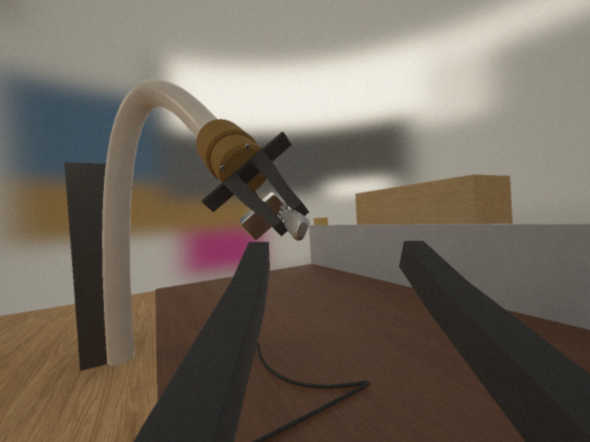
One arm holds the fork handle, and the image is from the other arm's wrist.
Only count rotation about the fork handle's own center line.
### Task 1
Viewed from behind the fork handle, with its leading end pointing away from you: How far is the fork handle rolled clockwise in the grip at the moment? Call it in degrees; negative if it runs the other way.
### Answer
28.6
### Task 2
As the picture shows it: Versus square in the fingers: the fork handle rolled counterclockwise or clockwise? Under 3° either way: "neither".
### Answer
Counterclockwise
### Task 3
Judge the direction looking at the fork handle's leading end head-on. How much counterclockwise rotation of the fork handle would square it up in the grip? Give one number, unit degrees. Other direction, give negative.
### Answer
-28.6
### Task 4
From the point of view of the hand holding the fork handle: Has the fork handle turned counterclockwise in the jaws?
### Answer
No
